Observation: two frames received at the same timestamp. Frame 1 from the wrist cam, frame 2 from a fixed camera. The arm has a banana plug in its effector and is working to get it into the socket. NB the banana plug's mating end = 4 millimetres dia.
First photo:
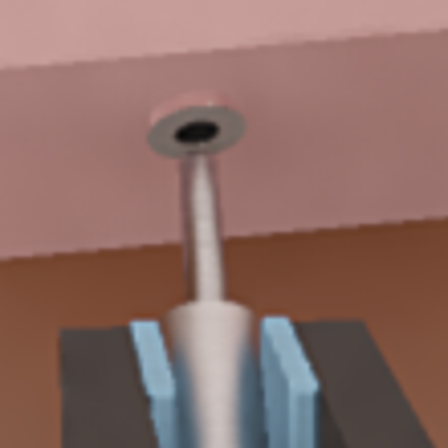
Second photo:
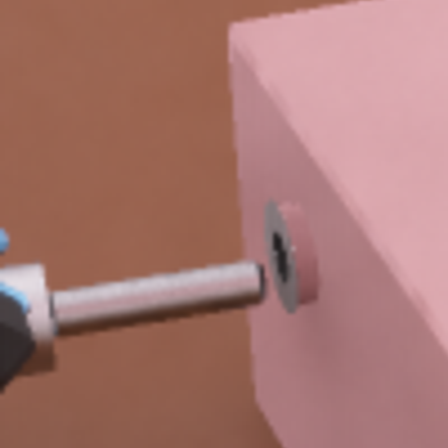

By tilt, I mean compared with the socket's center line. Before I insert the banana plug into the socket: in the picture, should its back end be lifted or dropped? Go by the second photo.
Dropped
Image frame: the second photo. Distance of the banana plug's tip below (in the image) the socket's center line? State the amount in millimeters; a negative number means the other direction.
1.8
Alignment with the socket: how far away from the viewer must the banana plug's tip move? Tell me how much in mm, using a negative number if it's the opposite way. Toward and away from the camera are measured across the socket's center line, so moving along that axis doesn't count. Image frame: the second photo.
-1.1
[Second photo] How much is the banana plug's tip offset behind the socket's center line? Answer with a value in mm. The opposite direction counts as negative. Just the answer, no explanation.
1.1
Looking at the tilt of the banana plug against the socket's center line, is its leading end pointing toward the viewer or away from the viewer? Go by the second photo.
toward
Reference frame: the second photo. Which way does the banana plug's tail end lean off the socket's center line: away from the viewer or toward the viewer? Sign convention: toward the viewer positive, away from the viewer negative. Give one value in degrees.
-6
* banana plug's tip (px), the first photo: [196, 156]
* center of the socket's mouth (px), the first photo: [196, 132]
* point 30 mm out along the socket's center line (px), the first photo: [255, 419]
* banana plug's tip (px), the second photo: [264, 281]
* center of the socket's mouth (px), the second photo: [281, 257]
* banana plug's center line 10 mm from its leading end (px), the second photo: [144, 301]
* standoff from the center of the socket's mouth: 1.6 mm
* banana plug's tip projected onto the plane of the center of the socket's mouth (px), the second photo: [282, 277]
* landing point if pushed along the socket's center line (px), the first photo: [194, 143]
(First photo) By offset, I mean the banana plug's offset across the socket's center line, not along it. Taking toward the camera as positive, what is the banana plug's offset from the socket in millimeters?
-2.0 mm
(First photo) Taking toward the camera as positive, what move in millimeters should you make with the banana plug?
2.0 mm
